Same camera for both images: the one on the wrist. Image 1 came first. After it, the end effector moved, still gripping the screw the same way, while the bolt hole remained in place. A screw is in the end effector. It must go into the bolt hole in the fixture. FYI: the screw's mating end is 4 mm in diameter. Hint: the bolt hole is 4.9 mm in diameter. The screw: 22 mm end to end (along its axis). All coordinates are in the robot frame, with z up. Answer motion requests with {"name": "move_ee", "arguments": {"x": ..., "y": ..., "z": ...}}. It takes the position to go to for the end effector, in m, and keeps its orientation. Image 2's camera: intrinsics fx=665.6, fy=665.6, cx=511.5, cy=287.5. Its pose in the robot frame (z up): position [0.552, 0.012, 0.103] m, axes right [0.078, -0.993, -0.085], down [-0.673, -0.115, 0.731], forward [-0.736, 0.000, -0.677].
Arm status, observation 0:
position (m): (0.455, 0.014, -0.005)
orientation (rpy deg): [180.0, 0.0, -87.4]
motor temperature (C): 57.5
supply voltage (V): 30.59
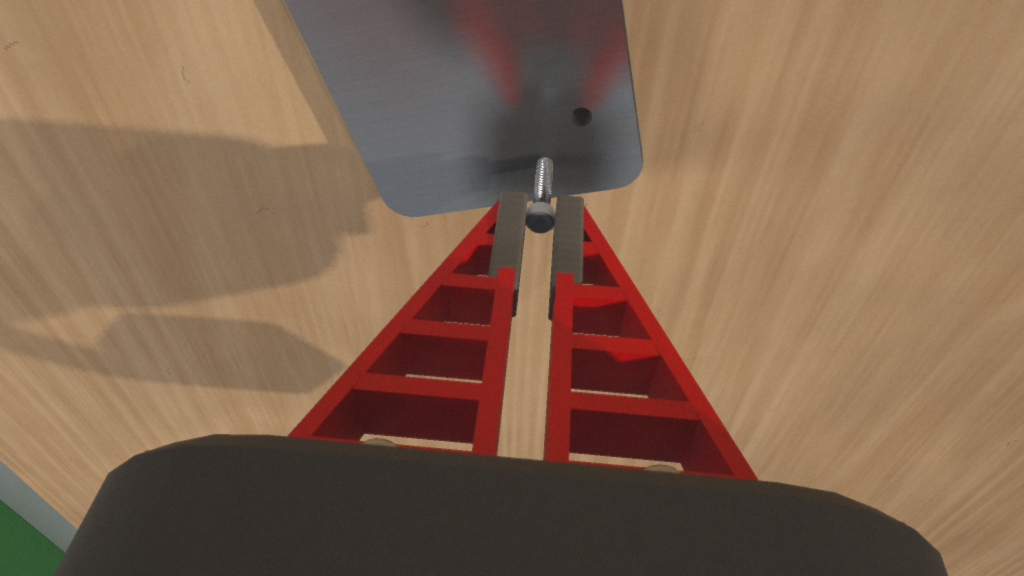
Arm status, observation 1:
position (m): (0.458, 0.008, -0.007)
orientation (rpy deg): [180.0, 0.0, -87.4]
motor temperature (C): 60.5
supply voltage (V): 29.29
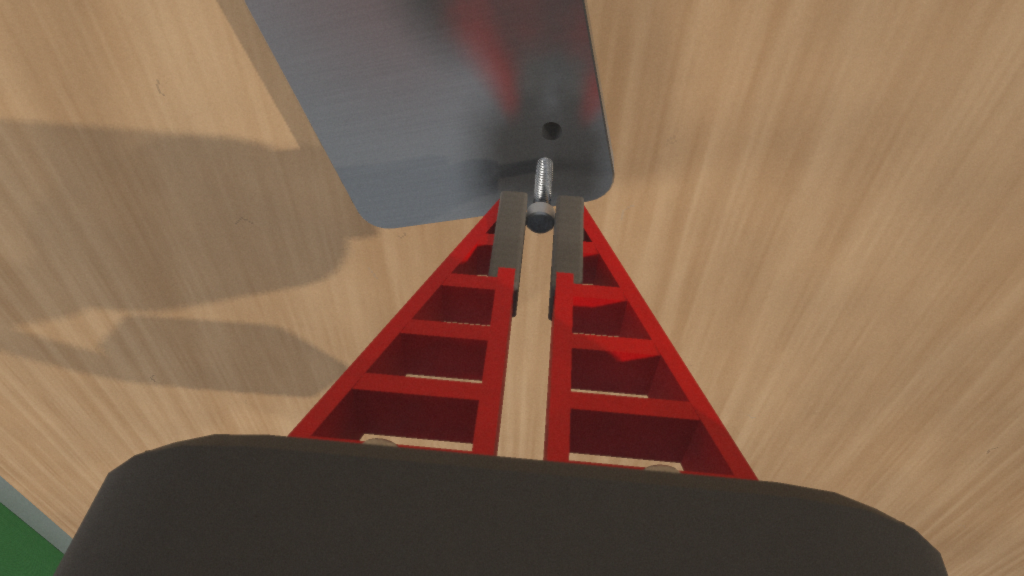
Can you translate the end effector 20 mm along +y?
{"name": "move_ee", "arguments": {"x": 0.458, "y": 0.028, "z": -0.007}}
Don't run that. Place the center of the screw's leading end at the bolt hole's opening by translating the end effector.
{"name": "move_ee", "arguments": {"x": 0.467, "y": 0.008, "z": -0.007}}
